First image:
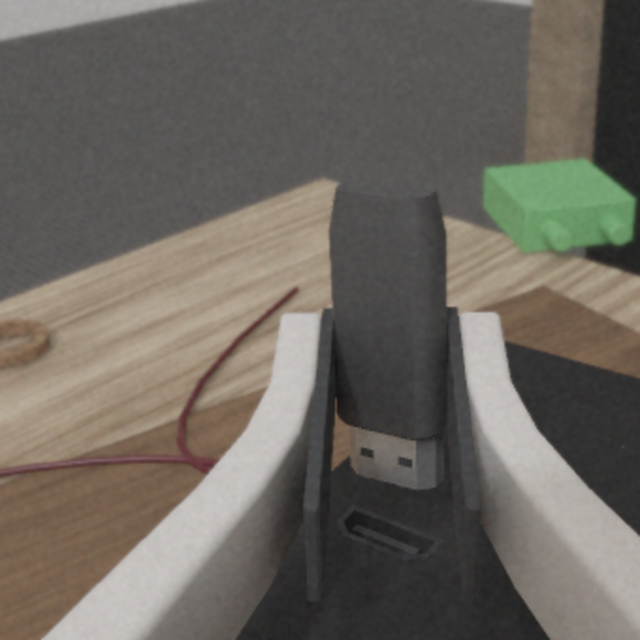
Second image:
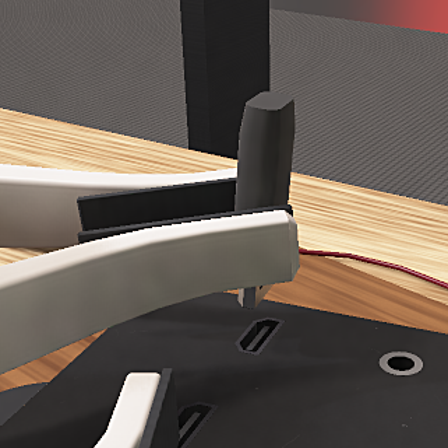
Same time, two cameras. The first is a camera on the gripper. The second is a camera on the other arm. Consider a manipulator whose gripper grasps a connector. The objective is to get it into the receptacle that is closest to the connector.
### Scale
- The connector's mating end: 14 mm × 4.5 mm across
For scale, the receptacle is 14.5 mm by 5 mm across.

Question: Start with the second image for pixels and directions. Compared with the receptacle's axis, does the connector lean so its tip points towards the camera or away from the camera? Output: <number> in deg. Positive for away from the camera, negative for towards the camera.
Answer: -2
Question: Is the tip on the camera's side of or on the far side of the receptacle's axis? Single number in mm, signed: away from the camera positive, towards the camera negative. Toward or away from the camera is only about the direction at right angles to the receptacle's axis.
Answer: -2
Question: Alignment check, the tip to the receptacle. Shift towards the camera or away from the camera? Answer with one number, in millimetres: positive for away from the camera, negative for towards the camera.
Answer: 2
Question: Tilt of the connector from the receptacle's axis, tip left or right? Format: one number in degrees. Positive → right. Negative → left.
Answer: -5
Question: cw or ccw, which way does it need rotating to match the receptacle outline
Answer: cw
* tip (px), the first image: x=394, y=476
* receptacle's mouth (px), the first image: x=385, y=534
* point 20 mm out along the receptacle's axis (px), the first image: x=383, y=422
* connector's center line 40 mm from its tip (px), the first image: x=386, y=212
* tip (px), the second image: x=255, y=294
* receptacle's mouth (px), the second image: x=258, y=334
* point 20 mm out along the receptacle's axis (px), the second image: x=256, y=256
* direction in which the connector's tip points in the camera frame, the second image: [-0.11, 0.87, 0.49]
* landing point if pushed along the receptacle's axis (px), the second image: x=256, y=338
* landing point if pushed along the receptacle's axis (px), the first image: x=394, y=538
